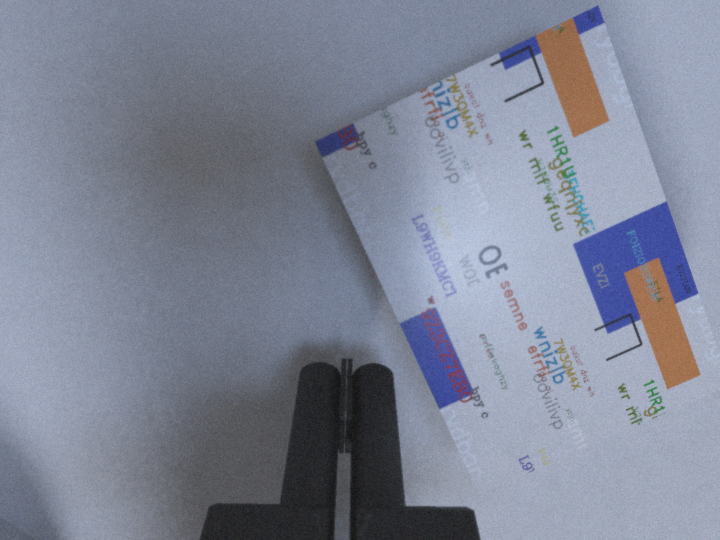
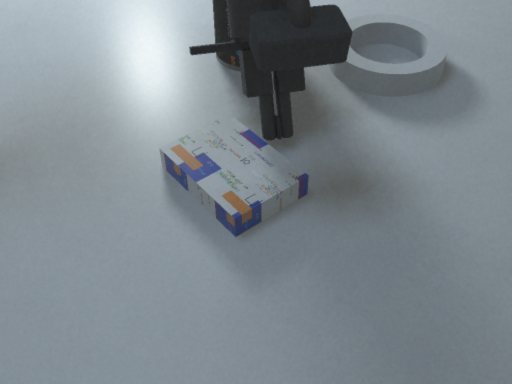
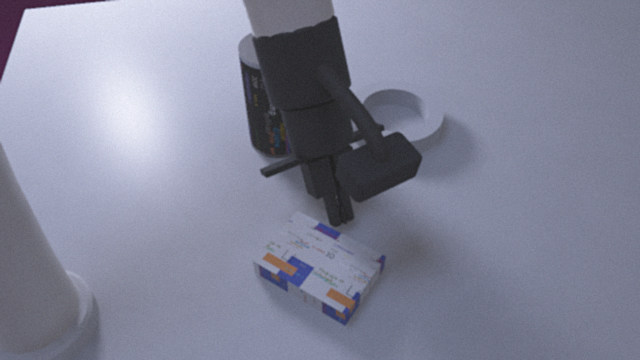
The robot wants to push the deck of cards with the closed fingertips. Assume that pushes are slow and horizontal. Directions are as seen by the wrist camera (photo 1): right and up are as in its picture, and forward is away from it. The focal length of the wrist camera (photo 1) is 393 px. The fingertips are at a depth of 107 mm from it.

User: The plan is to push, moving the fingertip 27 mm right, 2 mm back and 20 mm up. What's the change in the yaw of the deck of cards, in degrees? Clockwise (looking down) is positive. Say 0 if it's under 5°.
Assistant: 0
